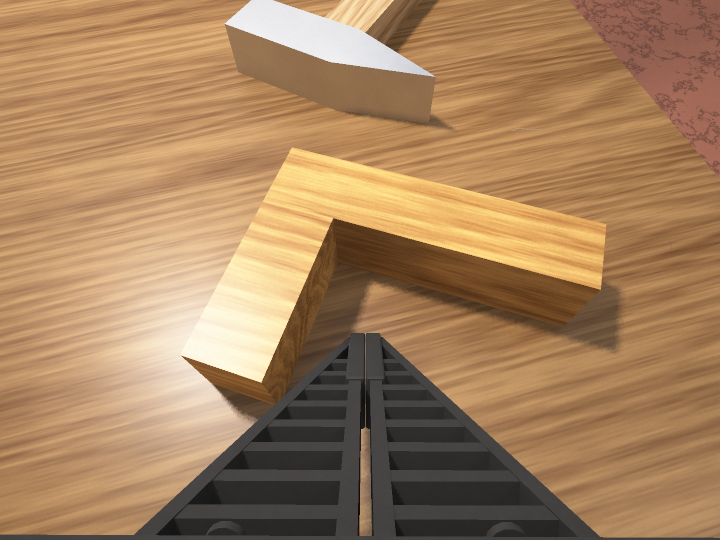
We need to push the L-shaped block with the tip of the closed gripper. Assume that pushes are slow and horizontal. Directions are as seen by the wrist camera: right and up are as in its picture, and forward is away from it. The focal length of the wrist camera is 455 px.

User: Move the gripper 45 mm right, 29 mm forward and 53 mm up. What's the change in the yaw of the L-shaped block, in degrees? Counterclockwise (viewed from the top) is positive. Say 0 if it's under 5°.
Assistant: 25

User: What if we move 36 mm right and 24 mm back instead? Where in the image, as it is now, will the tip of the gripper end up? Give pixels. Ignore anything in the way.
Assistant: (482, 367)
